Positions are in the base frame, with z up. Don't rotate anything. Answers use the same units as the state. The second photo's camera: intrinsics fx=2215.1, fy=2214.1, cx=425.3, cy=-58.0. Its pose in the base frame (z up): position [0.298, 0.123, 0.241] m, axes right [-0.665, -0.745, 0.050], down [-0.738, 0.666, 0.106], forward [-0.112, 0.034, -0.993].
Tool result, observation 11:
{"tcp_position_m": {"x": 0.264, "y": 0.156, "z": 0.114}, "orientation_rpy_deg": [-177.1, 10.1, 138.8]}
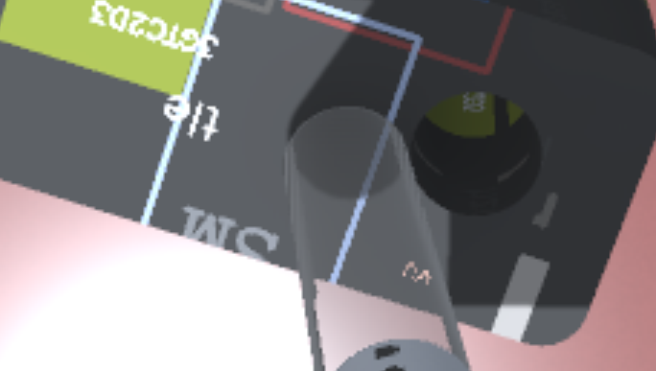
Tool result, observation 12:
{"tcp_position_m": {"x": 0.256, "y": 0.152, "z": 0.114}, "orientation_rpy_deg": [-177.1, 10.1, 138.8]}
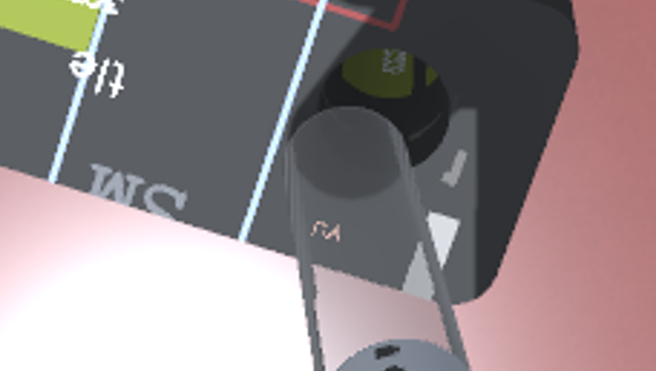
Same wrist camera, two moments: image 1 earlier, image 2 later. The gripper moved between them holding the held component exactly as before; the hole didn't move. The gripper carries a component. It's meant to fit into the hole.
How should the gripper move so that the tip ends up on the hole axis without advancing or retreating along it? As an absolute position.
{"x": 0.256, "y": 0.147, "z": 0.115}
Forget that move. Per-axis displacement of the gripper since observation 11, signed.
{"x": -0.008, "y": -0.004, "z": 0.000}
